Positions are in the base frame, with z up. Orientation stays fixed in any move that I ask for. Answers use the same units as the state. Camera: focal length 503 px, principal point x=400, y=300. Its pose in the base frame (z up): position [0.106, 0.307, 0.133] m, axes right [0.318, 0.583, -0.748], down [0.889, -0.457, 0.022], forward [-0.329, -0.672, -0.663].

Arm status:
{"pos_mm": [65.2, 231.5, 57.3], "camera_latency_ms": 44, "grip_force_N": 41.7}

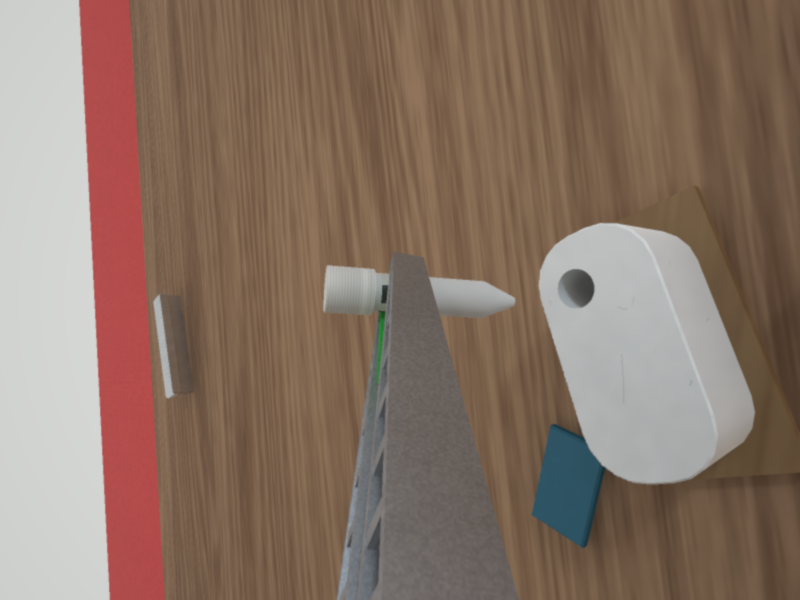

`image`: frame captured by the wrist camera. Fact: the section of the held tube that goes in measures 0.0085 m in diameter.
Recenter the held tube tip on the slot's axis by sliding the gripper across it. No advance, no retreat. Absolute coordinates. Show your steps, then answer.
Now at [65.2, 231.5, 57.3]
Move by [2.8, 11.5, 0.0]
x: 65.2 + 2.8 = 68.0
y: 231.5 + 11.5 = 243.0
z: 57.3 + 0.0 = 57.3
Answer: [68.0, 243.0, 57.3]
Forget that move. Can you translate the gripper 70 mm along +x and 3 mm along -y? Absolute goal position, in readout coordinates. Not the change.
[135.2, 228.5, 57.3]
